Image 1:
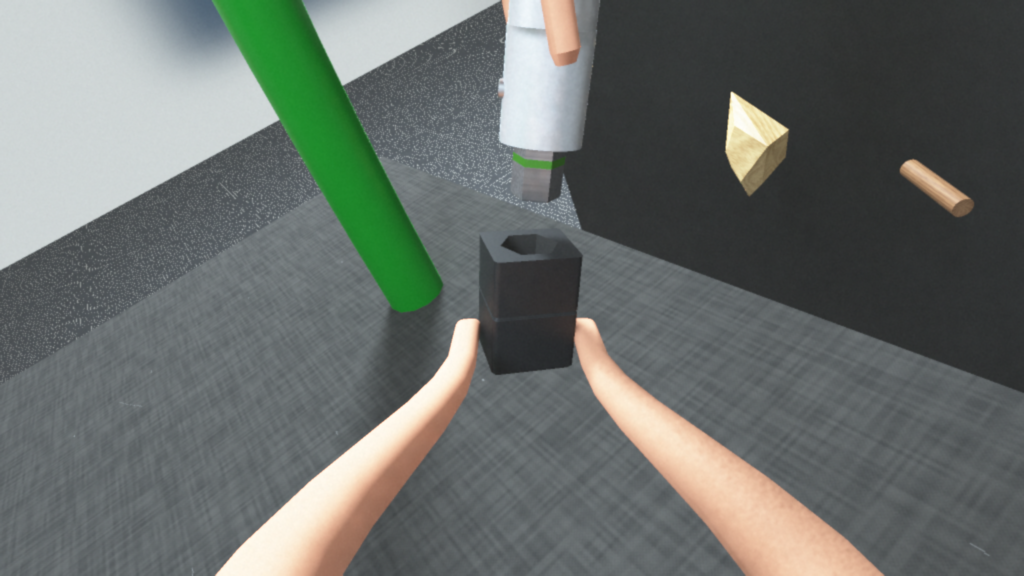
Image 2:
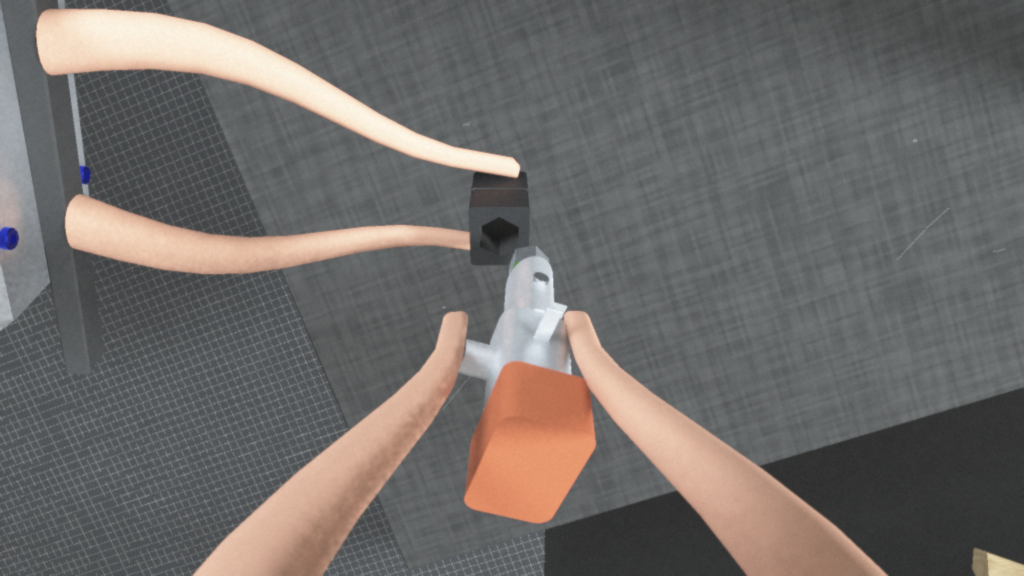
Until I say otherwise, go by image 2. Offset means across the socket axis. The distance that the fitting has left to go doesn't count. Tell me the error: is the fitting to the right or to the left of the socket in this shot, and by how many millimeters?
To the right, 7.2 millimeters
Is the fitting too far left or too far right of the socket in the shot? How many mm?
Right, 7.2 mm
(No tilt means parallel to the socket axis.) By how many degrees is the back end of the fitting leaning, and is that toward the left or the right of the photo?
2°, toward the left.
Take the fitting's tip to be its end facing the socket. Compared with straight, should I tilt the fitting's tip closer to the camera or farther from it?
Farther from the camera.
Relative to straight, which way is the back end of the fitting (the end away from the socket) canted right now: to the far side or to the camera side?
Far side
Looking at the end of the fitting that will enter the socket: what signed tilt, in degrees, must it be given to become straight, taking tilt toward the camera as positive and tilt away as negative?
-2°
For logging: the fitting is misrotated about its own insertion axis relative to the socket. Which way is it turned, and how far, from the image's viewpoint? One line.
clockwise 18 degrees
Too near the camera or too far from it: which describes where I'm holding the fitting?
Too far from it.
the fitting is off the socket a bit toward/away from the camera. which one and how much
away, 3.0 mm
